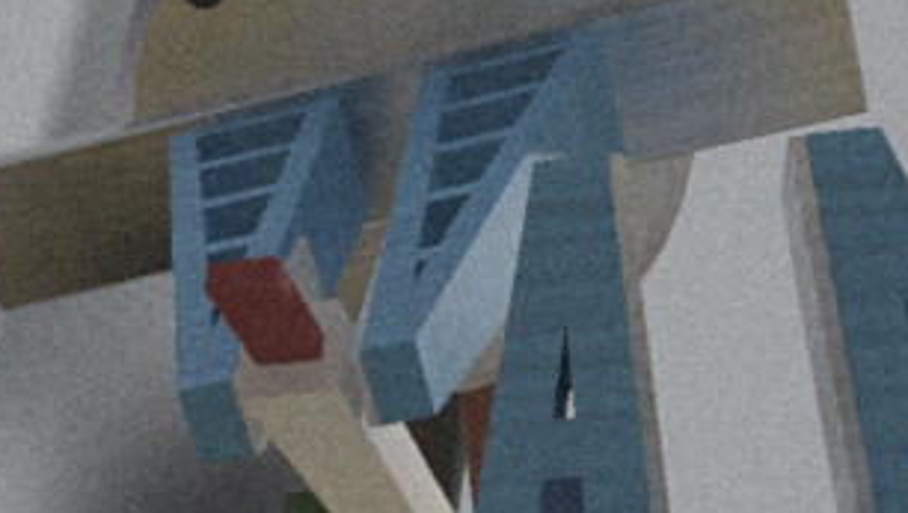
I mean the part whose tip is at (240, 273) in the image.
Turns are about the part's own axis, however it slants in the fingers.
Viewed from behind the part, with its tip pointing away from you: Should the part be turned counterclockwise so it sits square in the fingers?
No
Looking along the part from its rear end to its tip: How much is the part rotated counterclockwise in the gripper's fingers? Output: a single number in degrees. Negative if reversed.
6.9
